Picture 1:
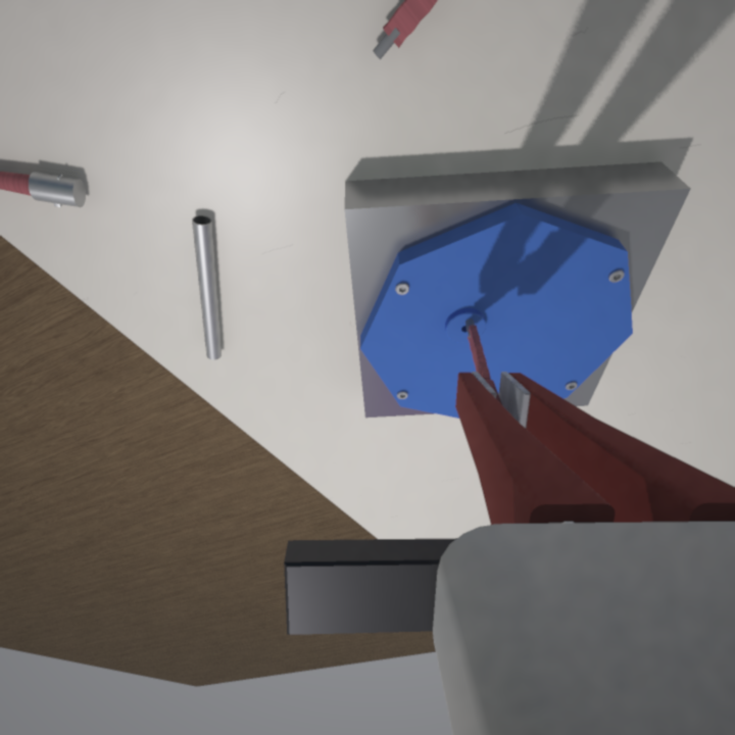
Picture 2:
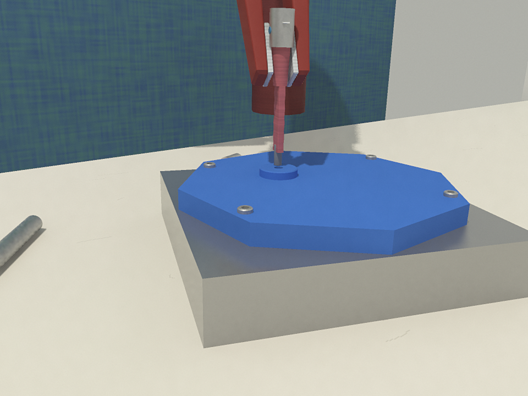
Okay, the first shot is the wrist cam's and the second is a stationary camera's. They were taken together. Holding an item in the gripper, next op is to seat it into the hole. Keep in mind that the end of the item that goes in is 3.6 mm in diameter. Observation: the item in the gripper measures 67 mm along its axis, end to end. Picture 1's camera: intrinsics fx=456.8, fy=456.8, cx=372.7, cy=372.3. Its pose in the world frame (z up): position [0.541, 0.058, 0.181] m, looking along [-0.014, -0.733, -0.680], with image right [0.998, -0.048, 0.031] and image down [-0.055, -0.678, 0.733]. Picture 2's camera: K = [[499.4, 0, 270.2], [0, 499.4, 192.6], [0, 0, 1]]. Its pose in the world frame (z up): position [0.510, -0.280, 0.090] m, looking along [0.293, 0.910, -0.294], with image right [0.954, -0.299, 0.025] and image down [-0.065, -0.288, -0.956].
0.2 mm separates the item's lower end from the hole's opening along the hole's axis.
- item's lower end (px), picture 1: [469, 321]
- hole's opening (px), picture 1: [466, 328]
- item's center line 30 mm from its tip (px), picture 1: [483, 373]
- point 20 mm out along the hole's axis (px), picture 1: [474, 362]
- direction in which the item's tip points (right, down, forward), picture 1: [-0.03, -0.73, 0.68]
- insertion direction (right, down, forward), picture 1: [-0.03, -0.73, 0.68]
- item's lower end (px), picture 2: [277, 164]
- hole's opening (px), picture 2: [278, 167]
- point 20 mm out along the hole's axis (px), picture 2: [279, 122]
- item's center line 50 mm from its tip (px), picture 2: [281, 50]
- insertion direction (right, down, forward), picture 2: [-0.03, 0.96, 0.29]
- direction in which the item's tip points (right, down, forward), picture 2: [-0.03, 0.96, 0.29]
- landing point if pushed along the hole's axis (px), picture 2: [277, 165]
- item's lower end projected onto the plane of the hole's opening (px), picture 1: [469, 321]
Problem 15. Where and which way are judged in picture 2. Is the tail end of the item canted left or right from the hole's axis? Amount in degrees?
0°
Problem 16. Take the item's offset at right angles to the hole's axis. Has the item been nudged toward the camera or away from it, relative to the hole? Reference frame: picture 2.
Away from it
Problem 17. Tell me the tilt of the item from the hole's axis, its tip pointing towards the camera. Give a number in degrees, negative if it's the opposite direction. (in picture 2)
0
